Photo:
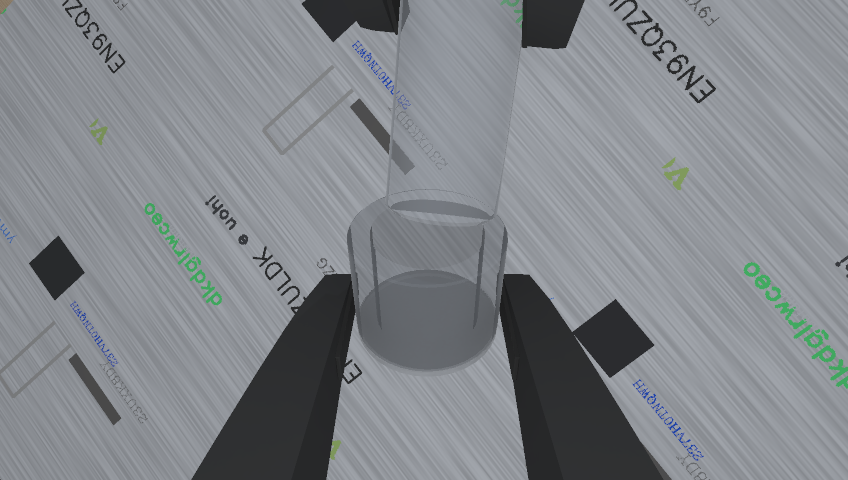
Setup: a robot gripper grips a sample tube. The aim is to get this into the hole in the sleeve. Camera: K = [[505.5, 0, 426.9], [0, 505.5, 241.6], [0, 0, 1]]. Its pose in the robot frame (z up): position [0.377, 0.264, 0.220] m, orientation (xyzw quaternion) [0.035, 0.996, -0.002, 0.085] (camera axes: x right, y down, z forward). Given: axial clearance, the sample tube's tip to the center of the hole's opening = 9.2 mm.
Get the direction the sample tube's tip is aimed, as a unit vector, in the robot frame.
[0.21, 0.94, -0.28]
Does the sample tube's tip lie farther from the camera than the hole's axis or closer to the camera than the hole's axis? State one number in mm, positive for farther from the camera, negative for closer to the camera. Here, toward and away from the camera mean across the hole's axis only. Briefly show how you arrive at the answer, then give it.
Tip at (440, 211), hole at (427, 231)
Gap along the axis ≈ 9.2 mm
Pushed straight in, it lands at (440, 249)
Its miss has a component of 17.9 px closer to the camera
Scale that way ≈ 2.96 px/mm
Offset = 17.9 / 2.96 = 6.0 mm
Final answer: -6.0
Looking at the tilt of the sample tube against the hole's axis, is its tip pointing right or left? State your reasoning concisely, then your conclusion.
Tip at (440, 211)
30 mm back along its center line: (458, 45)
If it were straight, that would be at (443, 52)
The difference has a component of 16.7 px right
At about 6.08 px/mm, that's 16.7 / 6.08 = 2.7 mm
Its tail end leans asin(2.7 / 30) = 5° that way, so its tip points left
Final answer: Left
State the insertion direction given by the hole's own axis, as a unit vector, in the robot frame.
[0.16, 0.78, -0.61]
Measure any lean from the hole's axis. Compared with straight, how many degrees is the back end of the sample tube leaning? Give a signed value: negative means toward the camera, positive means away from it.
+20°
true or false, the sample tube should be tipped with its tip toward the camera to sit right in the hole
false
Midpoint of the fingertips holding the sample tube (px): (463, 29)
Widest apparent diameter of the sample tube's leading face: 100 px
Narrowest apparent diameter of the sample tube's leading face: 25 px
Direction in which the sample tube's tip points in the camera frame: [-0.10, 0.95, 0.31]
